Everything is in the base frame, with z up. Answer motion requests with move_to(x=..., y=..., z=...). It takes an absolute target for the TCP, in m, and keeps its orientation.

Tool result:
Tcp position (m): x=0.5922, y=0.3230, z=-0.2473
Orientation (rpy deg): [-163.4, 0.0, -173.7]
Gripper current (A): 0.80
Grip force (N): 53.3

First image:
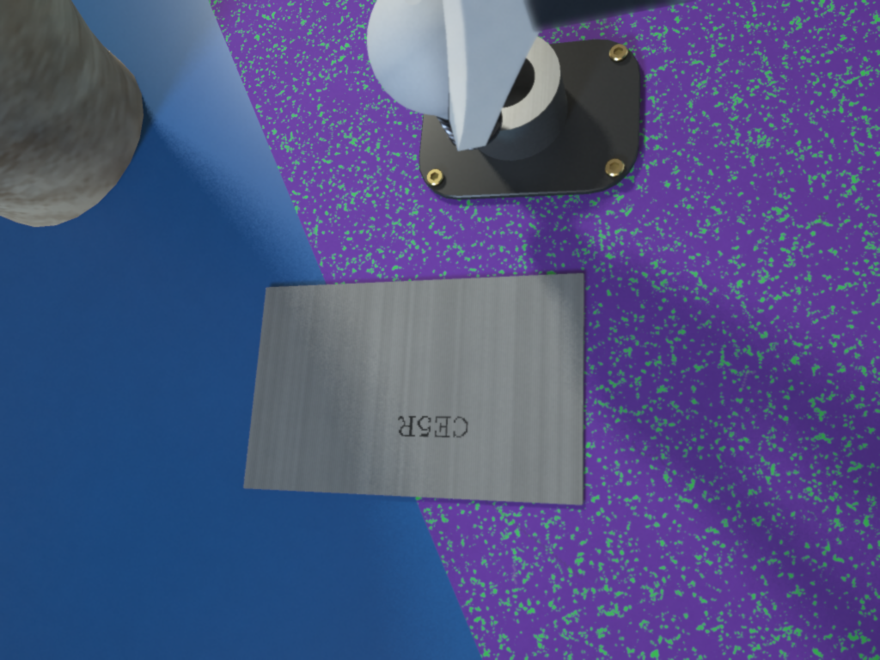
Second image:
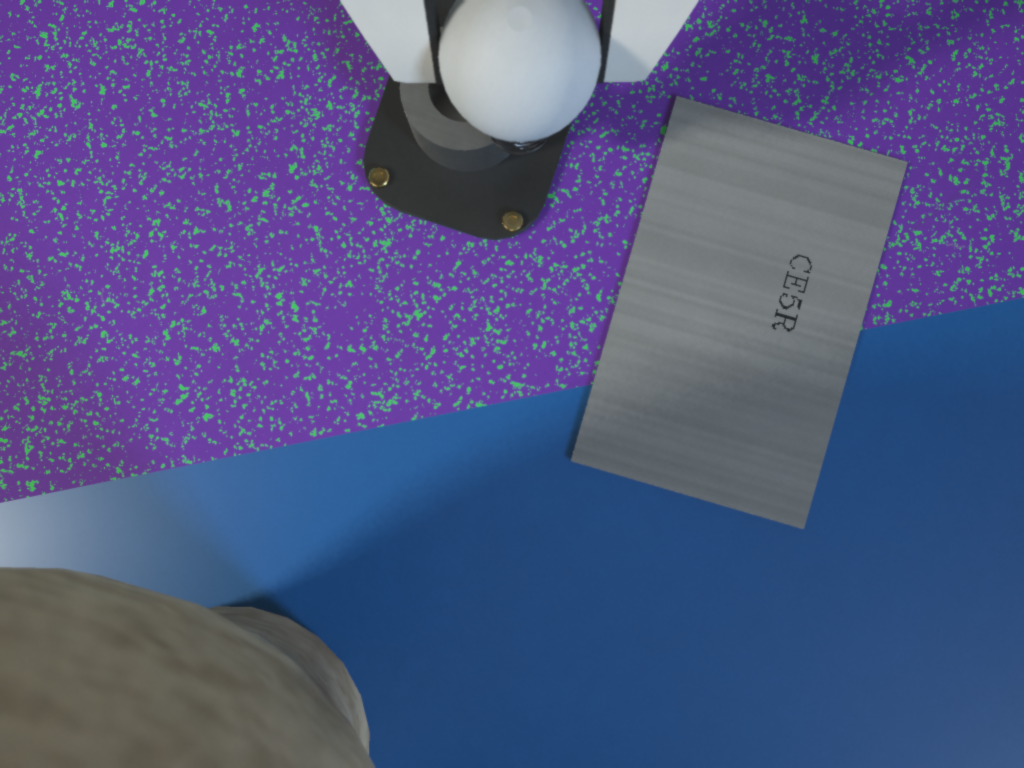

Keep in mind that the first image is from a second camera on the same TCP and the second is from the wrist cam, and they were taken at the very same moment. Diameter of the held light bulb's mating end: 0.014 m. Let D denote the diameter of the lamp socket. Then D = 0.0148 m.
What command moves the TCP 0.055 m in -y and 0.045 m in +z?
move_to(x=0.5922, y=0.2680, z=-0.2023)
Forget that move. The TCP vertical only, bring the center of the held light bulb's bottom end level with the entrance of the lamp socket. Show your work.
Now at x=0.5922, y=0.3230, z=-0.2473
Move by x=0.0000, y=0.0000, z=-0.0047
x: 0.5922 + 0.0000 = 0.5922
y: 0.3230 + 0.0000 = 0.3230
z: -0.2473 - 0.0047 = -0.2520
So: move_to(x=0.5922, y=0.3230, z=-0.2520)
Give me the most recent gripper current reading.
0.80 A
